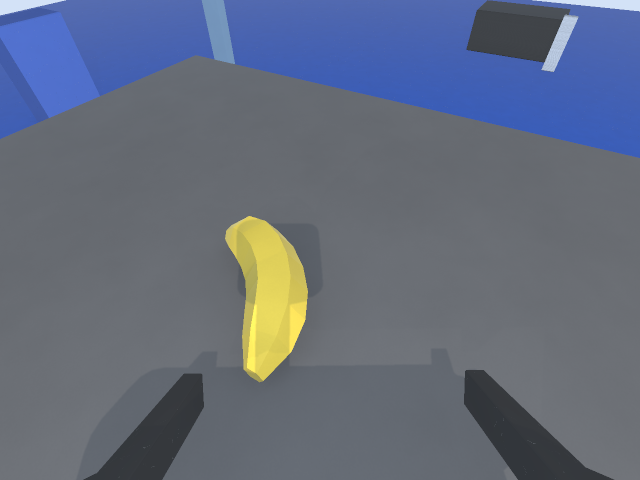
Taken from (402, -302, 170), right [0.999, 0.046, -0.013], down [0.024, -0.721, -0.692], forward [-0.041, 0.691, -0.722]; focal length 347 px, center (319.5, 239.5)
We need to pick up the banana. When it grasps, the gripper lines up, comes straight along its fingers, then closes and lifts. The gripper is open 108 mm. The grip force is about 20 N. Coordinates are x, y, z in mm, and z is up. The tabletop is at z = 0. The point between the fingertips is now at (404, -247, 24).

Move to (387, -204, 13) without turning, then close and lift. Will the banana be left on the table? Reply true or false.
false

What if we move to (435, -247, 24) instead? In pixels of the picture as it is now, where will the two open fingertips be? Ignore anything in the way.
(277, 394) and (541, 390)
